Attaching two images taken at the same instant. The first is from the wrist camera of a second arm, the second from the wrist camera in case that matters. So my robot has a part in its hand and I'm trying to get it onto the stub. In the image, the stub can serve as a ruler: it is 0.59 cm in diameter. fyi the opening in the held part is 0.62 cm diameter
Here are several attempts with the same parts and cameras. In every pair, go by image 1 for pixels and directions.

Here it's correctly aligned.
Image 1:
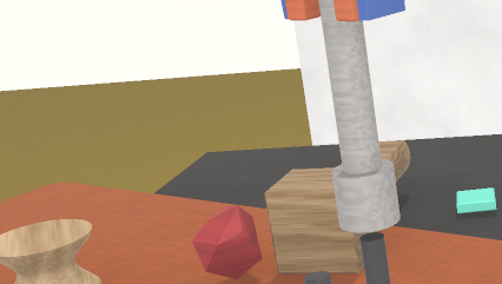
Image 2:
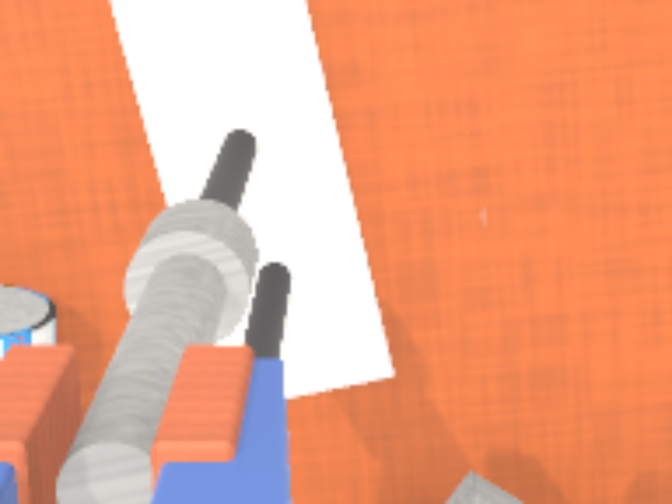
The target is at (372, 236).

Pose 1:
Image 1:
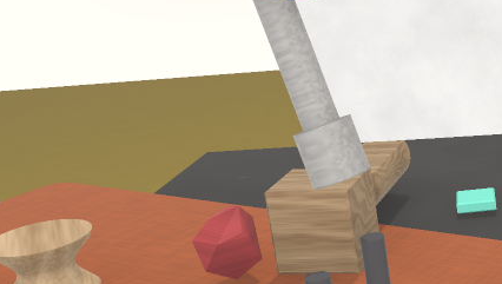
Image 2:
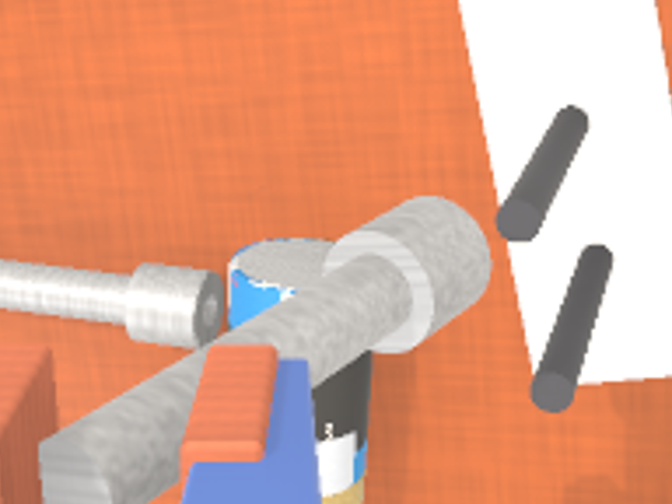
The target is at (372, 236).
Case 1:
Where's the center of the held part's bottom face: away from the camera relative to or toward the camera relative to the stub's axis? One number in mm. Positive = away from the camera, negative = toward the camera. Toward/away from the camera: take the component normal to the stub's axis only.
5.3

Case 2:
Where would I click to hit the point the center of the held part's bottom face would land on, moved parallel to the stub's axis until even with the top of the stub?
(350, 232)

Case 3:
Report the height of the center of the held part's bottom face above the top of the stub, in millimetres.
14.0

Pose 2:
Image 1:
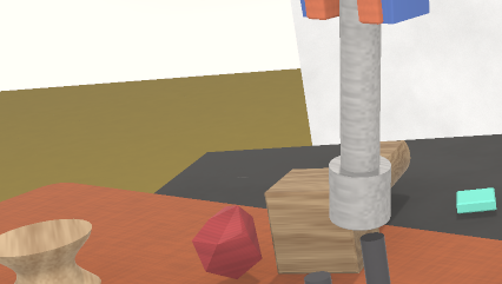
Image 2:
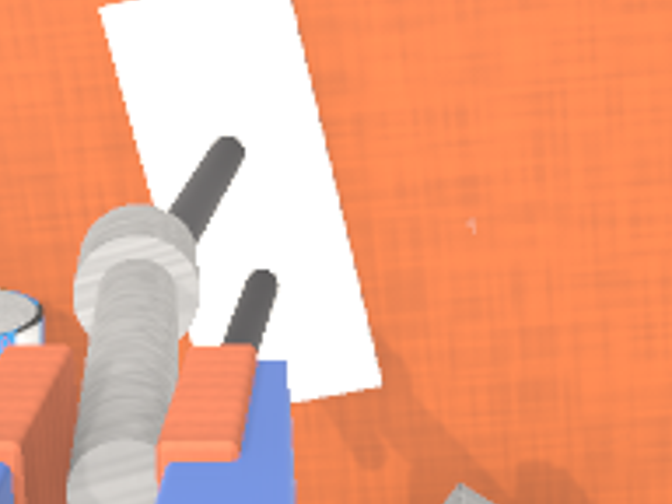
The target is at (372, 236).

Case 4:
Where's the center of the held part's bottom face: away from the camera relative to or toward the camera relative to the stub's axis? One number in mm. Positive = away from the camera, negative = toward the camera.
2.1

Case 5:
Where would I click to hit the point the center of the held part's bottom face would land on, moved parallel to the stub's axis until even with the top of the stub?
(362, 235)

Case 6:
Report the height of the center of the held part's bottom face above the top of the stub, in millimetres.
4.7

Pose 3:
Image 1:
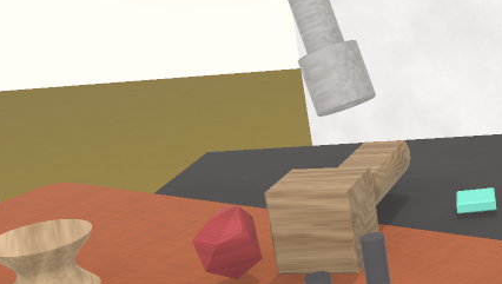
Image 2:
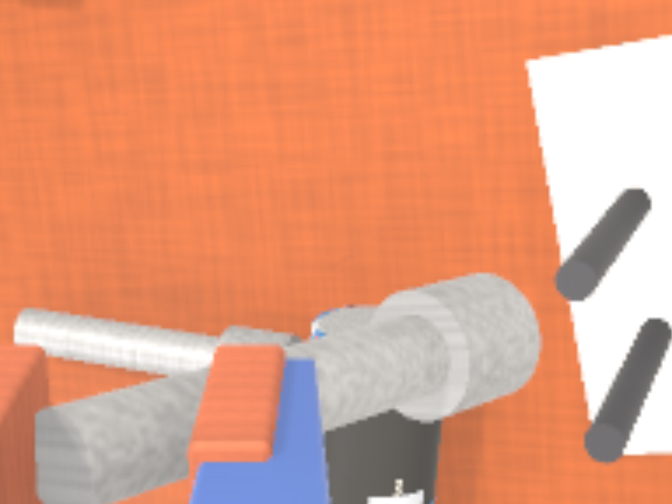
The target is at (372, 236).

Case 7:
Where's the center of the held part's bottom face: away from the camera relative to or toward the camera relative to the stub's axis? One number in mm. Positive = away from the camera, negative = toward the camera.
4.1

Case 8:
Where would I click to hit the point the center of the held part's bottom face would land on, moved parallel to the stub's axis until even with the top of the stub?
(364, 232)

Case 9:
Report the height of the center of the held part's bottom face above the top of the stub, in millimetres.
31.9

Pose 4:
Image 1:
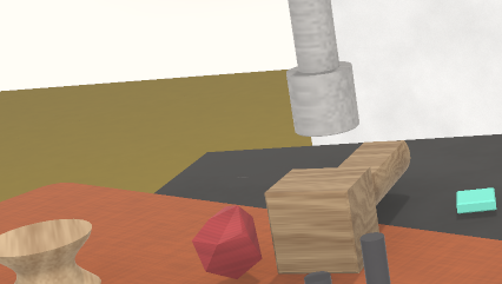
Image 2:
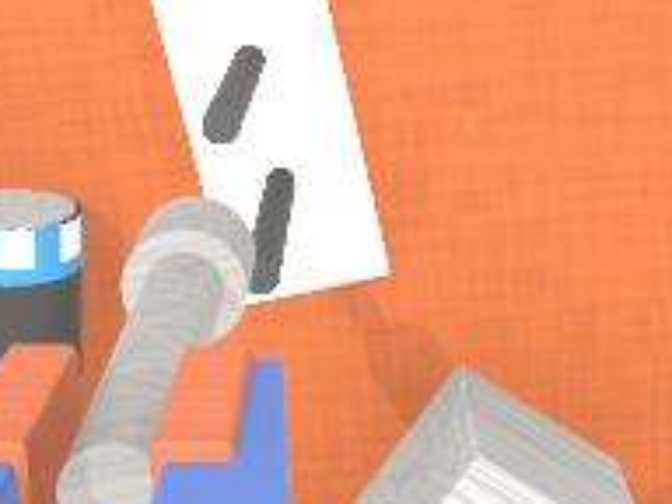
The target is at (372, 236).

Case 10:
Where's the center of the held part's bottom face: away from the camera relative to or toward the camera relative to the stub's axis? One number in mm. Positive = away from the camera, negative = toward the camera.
-6.1

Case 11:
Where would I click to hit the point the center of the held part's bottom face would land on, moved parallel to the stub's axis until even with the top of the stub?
(345, 249)

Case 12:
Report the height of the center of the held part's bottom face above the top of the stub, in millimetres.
29.8

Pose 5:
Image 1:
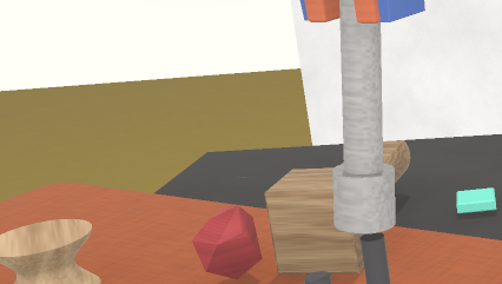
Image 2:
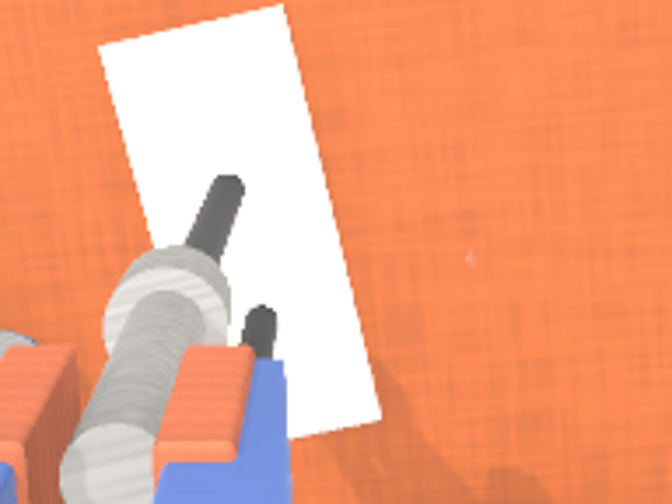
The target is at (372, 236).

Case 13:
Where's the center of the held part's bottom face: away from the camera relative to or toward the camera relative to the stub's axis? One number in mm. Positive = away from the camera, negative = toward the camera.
0.4

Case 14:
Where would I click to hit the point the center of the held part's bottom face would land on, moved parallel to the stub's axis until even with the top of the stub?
(366, 237)

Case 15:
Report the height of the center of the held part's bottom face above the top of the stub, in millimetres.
3.2
